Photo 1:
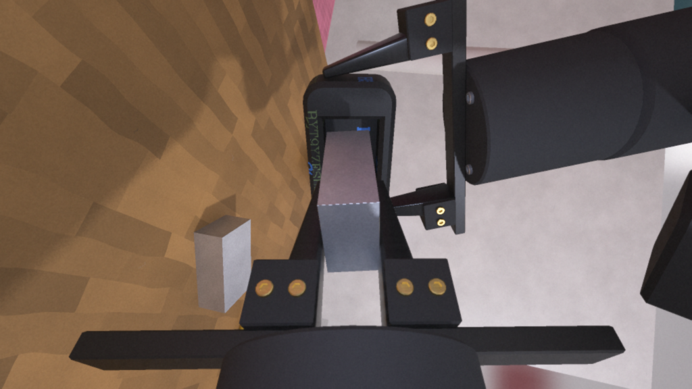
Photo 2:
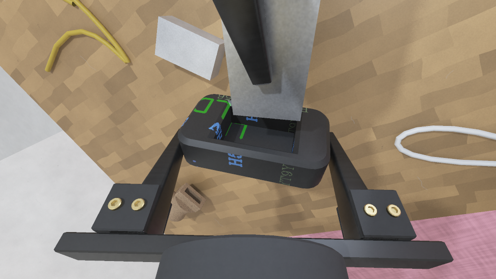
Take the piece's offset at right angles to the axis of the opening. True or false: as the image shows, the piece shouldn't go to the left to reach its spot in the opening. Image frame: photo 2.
False
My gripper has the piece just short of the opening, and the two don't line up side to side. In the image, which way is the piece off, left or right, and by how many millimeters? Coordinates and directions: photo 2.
Right, 4.0 mm
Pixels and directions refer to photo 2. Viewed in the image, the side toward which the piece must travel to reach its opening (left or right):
Left
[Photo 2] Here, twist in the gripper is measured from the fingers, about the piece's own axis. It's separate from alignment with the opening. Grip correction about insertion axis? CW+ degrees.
+2.9°
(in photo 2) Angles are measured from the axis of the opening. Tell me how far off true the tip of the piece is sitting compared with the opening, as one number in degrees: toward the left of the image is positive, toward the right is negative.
-2.9°
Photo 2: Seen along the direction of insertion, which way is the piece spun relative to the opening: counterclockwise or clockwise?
It's spun counterclockwise.
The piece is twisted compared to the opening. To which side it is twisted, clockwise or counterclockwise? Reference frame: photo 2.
Counterclockwise
